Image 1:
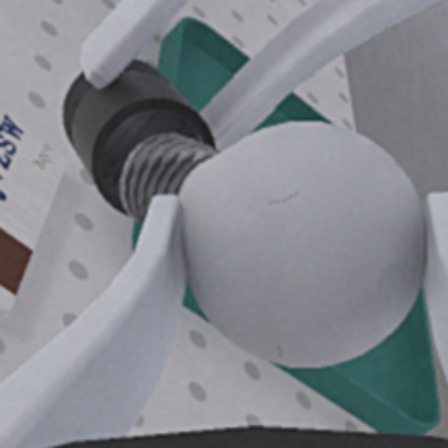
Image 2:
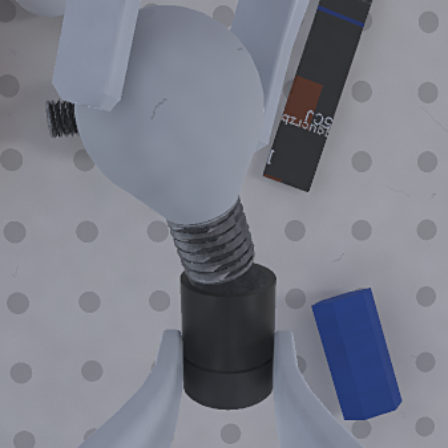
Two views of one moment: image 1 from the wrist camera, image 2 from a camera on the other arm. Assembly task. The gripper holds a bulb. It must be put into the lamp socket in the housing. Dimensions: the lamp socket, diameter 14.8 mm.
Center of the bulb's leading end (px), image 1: [159, 179]
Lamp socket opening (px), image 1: [155, 160]
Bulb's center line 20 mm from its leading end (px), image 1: [247, 218]
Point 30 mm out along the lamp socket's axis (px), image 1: [213, 238]
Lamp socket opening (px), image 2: [228, 277]
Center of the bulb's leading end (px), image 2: [220, 262]
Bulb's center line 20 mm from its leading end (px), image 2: [190, 170]
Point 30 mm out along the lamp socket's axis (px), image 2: [227, 112]
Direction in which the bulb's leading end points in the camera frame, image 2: [0.22, 0.69, 0.69]
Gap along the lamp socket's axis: 2.4 mm
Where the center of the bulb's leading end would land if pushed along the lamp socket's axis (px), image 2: [220, 274]
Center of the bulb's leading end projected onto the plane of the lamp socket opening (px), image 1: [155, 174]

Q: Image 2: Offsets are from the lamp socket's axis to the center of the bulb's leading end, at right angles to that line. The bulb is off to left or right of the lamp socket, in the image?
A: Left

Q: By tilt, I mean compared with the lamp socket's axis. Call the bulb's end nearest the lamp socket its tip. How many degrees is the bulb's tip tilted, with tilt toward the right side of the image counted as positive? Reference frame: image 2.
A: 14°

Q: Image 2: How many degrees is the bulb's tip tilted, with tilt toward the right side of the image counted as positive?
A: 14°

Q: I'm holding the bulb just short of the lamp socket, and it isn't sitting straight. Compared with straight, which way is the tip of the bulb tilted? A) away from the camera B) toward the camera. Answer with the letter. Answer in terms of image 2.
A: A

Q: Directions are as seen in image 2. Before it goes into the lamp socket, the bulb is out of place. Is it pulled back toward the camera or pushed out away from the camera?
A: Pushed out
